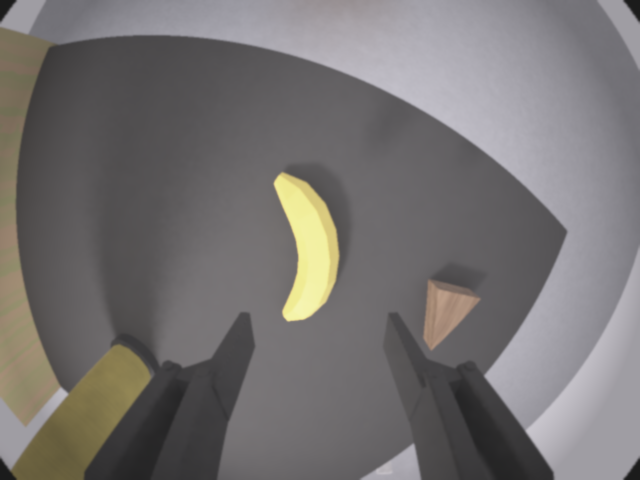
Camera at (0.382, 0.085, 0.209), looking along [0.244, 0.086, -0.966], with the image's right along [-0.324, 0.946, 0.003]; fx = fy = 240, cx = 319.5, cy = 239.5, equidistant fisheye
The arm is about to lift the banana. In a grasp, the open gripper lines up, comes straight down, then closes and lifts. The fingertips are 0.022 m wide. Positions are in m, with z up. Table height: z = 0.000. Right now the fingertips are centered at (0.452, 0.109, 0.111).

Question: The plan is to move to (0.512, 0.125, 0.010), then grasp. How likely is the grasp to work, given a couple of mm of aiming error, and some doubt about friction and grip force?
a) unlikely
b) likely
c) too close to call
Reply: c

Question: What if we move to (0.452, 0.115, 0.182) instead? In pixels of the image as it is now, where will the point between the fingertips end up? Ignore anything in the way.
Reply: (338, 472)

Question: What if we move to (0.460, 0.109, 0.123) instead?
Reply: (313, 359)
